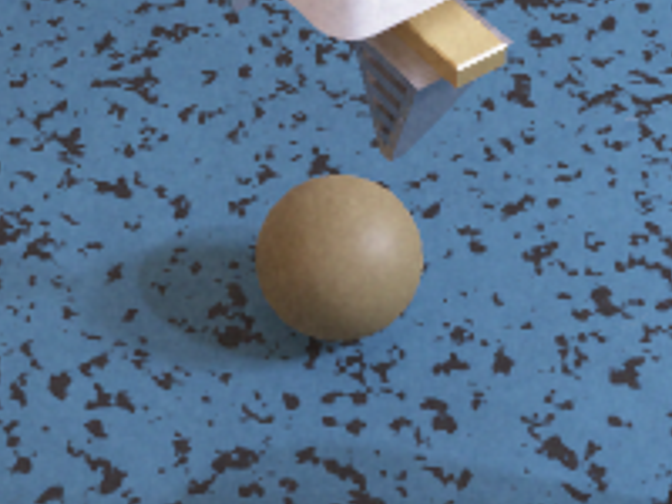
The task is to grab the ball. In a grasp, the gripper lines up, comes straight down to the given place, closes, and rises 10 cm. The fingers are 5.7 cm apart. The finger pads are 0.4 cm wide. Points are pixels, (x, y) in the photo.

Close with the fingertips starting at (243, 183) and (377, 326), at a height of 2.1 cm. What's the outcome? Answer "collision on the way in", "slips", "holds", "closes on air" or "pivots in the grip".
holds
